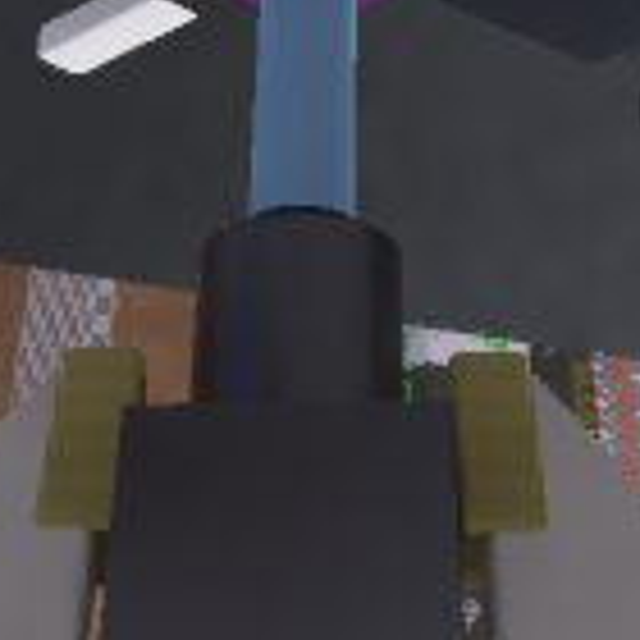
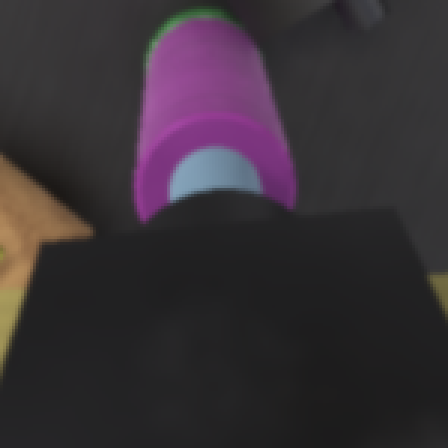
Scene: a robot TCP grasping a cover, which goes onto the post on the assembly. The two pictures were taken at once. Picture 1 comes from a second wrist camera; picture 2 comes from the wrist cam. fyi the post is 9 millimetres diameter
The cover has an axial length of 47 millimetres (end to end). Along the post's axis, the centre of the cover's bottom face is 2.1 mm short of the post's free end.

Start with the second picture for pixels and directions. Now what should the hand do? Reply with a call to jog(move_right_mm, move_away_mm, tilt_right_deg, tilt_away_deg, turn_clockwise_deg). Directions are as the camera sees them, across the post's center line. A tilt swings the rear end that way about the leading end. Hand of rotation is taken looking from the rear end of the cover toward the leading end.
jog(0.0, 0.0, 0, 0, 0)
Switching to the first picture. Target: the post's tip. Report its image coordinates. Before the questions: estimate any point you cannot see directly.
[301, 225]
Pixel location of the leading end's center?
[300, 251]
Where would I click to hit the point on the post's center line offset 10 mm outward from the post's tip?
[297, 354]
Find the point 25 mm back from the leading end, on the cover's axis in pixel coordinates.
[291, 615]
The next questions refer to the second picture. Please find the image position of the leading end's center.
[223, 286]
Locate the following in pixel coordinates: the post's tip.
[222, 277]
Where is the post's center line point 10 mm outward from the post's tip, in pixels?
[227, 327]
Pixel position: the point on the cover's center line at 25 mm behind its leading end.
[235, 441]
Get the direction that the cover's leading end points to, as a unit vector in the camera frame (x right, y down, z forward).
[0.03, -0.37, 0.93]
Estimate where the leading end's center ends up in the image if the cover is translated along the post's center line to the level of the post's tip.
[222, 277]
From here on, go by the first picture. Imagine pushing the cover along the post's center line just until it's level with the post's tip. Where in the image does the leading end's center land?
[301, 226]
